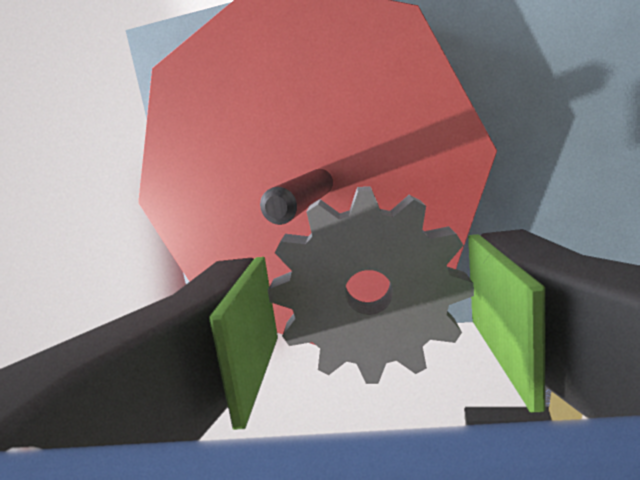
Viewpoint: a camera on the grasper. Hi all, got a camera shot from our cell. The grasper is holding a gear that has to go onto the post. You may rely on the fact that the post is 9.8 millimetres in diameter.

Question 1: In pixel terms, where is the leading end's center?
(367, 281)

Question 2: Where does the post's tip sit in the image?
(275, 207)

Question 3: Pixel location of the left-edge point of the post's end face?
(265, 206)

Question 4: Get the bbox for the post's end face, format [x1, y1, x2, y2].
[265, 195, 287, 218]

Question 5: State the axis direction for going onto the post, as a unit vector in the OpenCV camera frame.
[0.22, -0.24, 0.94]

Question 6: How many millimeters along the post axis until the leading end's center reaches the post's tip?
6.5 mm

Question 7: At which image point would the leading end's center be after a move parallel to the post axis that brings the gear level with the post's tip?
(370, 272)

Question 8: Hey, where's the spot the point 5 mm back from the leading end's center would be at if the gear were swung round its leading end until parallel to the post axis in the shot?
(365, 289)

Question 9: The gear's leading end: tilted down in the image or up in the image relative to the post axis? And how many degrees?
Down, 1°

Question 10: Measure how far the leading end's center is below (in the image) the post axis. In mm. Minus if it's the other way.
15.1

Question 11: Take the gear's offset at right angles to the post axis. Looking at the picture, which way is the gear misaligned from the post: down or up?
Down

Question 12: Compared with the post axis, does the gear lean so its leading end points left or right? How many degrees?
Left, 8°
